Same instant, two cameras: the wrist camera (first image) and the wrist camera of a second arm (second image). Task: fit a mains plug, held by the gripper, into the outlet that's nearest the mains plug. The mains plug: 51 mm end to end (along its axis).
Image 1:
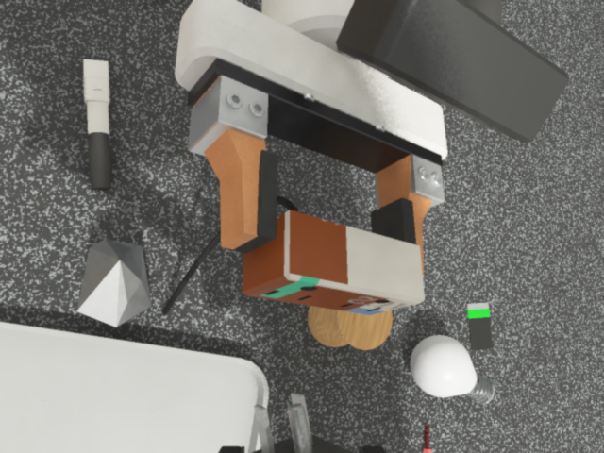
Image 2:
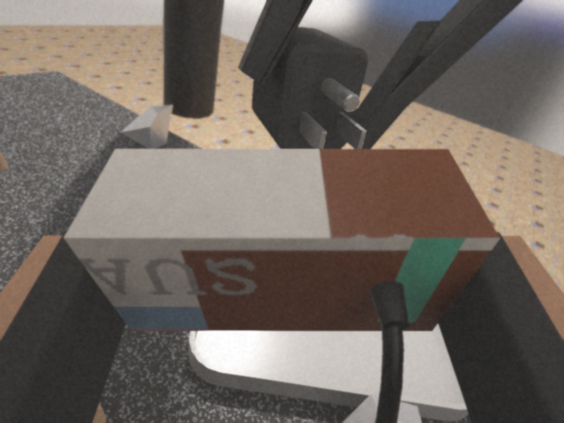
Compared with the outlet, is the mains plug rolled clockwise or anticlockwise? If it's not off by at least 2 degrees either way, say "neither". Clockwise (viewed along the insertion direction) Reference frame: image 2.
Anticlockwise
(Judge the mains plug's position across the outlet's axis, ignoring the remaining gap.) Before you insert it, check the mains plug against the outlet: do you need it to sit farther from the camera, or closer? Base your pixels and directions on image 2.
Closer
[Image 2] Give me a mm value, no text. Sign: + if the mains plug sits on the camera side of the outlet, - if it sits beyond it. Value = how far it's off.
-3.9
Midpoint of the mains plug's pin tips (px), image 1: [286, 402]
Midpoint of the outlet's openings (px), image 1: [297, 292]
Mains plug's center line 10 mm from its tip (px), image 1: [292, 436]
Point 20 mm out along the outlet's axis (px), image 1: [297, 357]
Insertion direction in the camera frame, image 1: [0.00, -0.93, 0.37]
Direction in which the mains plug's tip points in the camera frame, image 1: [-0.19, -0.98, 0.07]
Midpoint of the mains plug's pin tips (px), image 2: [347, 125]
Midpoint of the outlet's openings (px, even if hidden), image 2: [364, 197]
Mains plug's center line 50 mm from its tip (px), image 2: [286, 74]
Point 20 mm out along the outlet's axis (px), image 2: [350, 140]
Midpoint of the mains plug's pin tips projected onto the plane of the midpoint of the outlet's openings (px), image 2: [368, 210]
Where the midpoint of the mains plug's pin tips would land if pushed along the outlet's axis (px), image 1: [287, 293]
